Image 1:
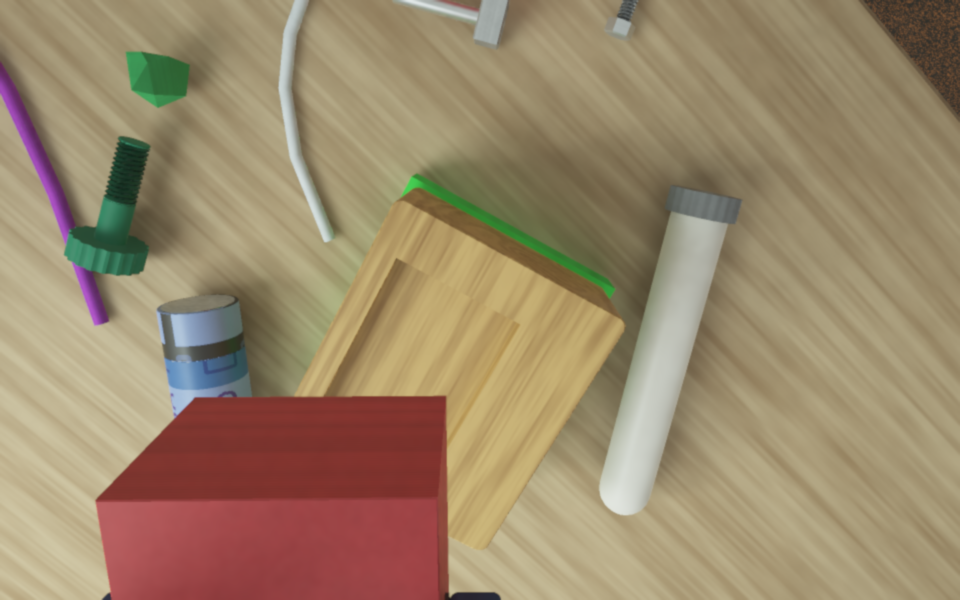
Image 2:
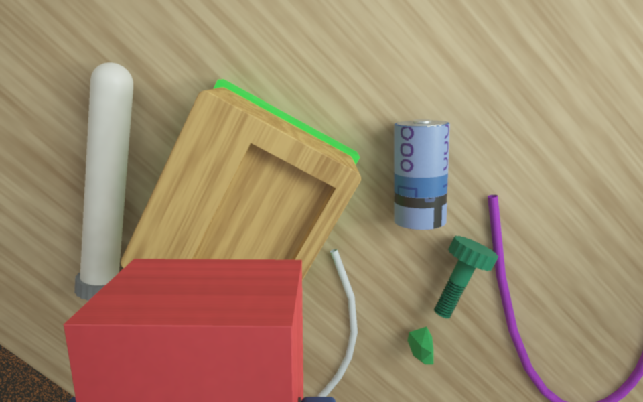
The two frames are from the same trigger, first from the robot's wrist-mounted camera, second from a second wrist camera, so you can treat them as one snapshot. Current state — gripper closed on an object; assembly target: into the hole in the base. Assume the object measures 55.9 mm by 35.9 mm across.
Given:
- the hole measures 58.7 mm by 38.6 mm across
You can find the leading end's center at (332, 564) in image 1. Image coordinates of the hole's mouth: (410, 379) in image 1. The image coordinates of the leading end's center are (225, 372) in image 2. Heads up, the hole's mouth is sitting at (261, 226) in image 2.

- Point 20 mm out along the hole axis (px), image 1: (400, 408)
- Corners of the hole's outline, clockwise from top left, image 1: (396, 257), (520, 324), (422, 490), (304, 431)
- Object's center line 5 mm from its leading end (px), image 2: (220, 386)
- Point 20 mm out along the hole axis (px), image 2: (255, 244)
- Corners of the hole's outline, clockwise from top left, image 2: (250, 142), (336, 188), (270, 302), (189, 264)
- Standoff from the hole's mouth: 89 mm
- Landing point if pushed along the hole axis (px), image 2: (263, 236)
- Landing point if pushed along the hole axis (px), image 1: (406, 365)
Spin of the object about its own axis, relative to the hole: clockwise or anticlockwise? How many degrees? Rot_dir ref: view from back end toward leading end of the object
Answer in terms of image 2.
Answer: 29° anticlockwise
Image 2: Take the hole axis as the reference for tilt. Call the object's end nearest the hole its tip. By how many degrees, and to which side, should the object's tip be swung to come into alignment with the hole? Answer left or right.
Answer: 2 degrees, left
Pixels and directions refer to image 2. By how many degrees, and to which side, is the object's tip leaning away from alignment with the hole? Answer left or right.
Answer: 2 degrees, right
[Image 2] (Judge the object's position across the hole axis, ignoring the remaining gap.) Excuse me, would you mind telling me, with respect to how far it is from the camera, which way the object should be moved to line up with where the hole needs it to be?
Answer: Nearer the camera
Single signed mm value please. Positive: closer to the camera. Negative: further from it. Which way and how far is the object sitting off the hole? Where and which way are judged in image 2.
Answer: -4
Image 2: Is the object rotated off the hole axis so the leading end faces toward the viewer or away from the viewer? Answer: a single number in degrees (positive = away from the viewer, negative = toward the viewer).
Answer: 0
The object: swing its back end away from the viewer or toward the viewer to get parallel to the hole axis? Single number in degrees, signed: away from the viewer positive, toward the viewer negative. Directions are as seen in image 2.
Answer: 0
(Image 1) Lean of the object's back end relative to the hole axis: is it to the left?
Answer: No
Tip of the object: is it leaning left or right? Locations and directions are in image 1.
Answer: Left.
